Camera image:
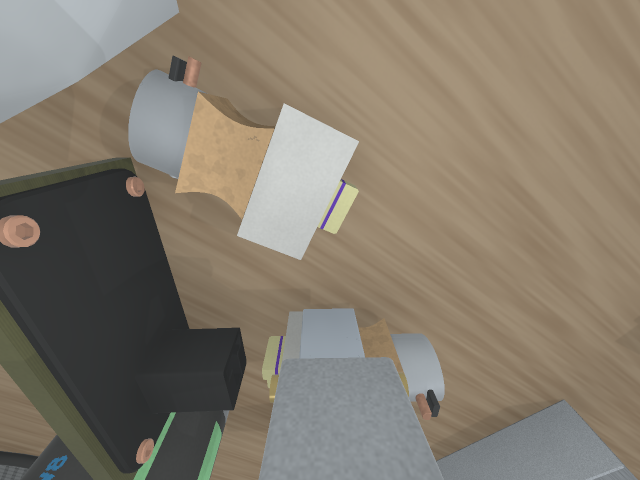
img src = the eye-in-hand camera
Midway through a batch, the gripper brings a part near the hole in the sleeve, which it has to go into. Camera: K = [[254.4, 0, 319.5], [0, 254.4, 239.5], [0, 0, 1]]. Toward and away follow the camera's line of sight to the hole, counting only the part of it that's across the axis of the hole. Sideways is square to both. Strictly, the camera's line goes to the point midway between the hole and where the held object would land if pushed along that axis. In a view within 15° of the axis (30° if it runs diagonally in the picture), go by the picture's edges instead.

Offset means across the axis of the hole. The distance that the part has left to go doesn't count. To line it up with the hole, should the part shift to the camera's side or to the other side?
the camera's side

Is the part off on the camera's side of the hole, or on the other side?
the other side

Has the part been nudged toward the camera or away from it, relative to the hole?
Away from it
